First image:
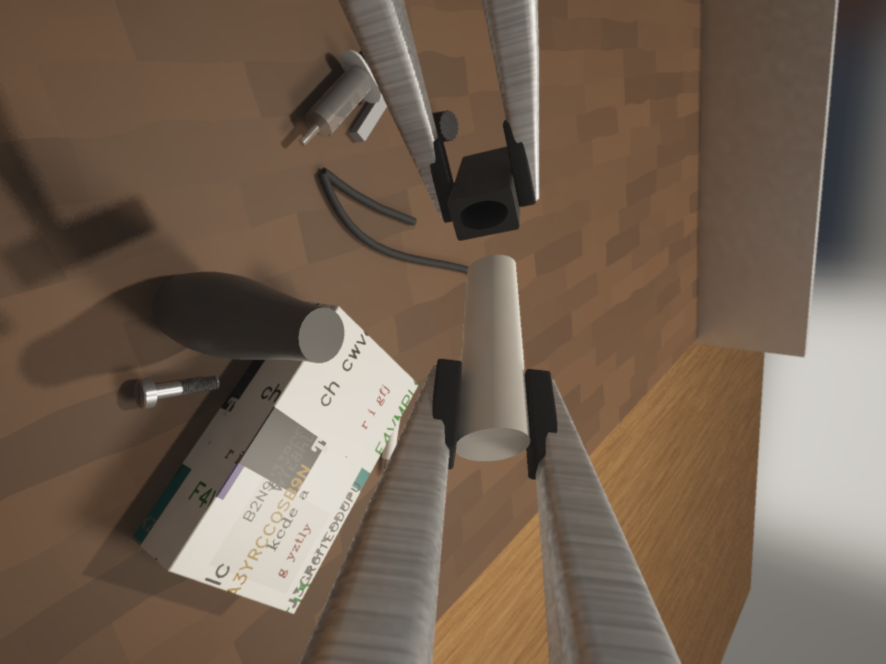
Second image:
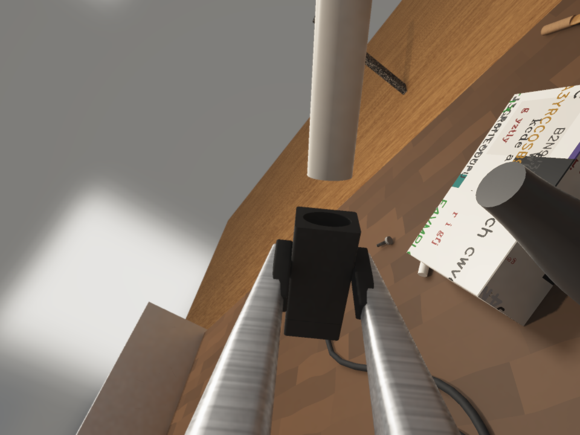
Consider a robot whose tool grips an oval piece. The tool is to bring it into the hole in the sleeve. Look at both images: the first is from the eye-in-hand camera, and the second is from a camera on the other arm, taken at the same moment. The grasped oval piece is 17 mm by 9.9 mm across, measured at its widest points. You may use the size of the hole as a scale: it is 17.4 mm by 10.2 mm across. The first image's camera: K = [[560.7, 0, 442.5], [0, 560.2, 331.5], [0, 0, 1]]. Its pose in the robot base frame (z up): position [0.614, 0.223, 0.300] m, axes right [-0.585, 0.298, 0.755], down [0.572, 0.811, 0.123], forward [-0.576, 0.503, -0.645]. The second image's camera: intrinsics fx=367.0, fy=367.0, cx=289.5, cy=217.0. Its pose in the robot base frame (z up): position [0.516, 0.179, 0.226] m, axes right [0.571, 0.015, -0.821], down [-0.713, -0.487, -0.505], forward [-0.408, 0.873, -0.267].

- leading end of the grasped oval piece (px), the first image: [491, 268]
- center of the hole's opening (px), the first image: [483, 215]
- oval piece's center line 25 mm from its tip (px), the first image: [491, 304]
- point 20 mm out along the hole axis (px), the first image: [479, 239]
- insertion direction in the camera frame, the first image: [0.13, -0.56, 0.82]
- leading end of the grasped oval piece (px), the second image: [329, 175]
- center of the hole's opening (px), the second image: [327, 219]
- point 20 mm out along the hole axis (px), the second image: [335, 166]
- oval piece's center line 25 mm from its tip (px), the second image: [335, 108]
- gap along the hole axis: 10.1 mm
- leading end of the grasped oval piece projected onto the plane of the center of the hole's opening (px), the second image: [326, 199]
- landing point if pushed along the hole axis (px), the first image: [492, 255]

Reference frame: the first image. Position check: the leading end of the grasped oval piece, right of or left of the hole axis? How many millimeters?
5.3 mm right

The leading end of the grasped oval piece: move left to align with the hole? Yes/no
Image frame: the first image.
yes

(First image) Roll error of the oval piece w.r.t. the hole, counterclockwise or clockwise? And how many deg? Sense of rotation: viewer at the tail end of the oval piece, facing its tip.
1° counterclockwise

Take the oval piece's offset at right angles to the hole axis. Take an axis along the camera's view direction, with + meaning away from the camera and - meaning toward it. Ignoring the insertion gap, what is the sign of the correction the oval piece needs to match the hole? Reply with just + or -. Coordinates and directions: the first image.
-

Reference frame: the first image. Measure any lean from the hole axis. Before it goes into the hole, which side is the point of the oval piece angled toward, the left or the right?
It's angled toward the left.

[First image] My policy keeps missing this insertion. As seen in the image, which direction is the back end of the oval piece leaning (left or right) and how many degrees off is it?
Right, 3 degrees

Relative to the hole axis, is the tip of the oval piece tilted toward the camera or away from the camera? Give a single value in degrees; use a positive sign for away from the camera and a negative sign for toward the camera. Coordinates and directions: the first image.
1

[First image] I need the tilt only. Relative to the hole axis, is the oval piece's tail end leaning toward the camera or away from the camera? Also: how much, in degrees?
1° toward

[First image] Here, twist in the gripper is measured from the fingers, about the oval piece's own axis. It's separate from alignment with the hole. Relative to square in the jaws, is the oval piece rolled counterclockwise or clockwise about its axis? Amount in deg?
21° counterclockwise

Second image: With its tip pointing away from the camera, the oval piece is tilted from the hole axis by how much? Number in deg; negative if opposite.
0

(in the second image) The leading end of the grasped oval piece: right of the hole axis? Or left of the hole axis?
left

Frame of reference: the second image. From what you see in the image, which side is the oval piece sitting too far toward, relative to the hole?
The left
